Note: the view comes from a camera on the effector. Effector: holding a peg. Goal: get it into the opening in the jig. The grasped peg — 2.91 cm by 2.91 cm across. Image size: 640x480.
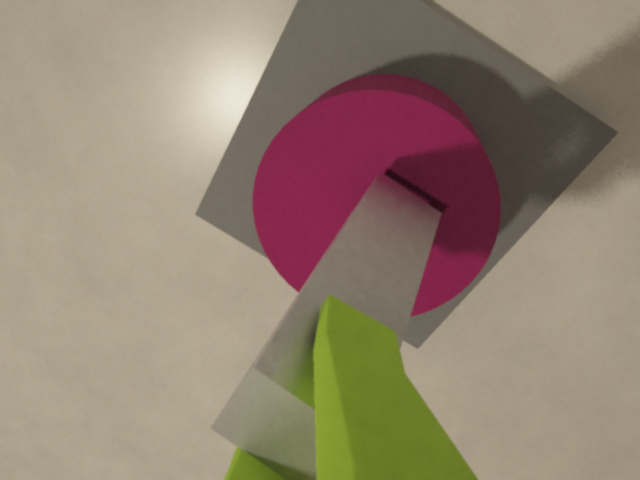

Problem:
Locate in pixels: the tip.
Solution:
[390, 218]
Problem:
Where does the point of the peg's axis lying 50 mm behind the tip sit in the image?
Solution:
[357, 287]
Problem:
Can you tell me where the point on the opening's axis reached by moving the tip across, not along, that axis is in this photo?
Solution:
[396, 226]
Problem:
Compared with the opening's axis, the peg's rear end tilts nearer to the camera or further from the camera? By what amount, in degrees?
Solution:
Further, 6°
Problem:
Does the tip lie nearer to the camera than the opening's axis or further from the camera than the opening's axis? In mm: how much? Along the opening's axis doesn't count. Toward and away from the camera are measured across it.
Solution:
Nearer, 3.6 mm
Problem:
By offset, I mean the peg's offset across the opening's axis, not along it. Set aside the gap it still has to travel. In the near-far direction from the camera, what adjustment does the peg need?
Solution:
Move it farther from the camera.
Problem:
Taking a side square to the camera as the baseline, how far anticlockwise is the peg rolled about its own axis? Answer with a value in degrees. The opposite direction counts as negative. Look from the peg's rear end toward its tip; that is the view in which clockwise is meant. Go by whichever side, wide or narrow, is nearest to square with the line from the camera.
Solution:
-10
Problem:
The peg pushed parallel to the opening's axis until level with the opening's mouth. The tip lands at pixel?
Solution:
[392, 207]
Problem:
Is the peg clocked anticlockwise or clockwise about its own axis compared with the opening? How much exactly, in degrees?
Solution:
0°
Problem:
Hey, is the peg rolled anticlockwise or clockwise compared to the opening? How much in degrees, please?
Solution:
0°
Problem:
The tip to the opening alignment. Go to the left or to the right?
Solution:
Right
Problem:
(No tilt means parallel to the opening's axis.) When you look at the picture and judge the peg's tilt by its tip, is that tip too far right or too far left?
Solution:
The tip is too far right.
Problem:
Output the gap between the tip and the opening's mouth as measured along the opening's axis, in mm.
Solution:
12.2 mm
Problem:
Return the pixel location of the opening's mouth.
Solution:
[397, 215]
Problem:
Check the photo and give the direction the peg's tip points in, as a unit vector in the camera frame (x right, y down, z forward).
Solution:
[0.34, -0.49, 0.80]
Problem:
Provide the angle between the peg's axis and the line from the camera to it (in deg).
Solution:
30°
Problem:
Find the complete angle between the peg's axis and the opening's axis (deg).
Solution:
11°
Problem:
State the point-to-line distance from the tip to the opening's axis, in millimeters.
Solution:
4.5 mm
